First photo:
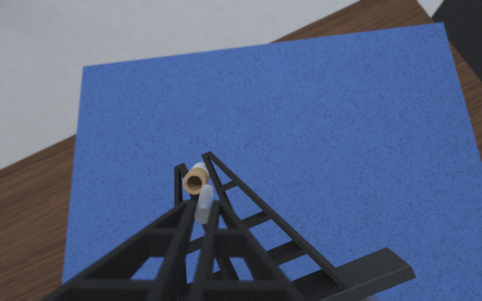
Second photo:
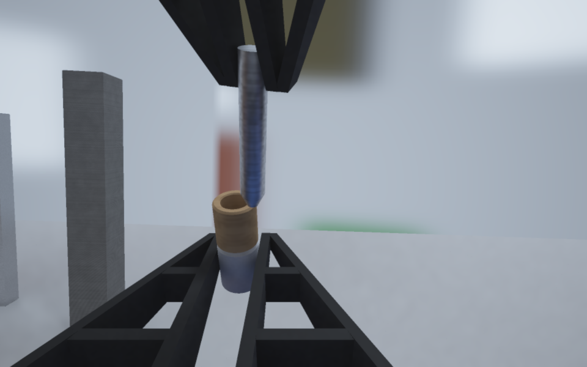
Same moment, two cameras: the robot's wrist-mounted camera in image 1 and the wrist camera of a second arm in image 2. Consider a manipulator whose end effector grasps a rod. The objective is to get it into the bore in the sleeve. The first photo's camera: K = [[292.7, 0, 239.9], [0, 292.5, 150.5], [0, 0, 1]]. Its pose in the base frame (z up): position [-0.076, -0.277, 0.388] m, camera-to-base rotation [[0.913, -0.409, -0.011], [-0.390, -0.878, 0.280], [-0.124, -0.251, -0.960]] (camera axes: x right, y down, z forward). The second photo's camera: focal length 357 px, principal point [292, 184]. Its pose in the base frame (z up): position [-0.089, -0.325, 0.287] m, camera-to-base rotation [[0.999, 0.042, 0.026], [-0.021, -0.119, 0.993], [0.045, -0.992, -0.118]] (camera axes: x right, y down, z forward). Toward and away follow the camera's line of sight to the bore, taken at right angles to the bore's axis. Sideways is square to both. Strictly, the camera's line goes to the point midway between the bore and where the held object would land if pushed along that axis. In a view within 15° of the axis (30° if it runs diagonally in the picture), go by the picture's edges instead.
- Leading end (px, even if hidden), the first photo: [207, 188]
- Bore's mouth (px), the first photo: [194, 183]
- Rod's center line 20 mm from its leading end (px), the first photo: [204, 204]
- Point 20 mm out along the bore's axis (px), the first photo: [185, 197]
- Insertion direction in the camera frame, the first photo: [0.00, -0.13, 0.99]
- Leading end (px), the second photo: [252, 204]
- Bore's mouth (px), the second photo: [234, 200]
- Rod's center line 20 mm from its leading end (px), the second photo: [253, 110]
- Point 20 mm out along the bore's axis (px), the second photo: [226, 110]
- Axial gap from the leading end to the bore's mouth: 0.0015 m
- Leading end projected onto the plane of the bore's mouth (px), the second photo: [252, 210]
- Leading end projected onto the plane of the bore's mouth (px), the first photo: [208, 187]

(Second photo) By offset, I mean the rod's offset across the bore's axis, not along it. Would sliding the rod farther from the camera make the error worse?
No

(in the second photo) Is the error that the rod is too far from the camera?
No

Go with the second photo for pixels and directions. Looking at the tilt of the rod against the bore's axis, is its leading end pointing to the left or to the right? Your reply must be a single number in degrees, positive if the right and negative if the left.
-3

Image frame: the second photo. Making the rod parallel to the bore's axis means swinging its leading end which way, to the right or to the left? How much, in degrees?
3 degrees right

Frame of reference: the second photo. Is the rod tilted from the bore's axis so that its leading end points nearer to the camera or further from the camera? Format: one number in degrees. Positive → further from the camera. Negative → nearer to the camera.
3

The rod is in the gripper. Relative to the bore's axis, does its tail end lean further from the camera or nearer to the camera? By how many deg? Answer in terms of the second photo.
3 degrees nearer
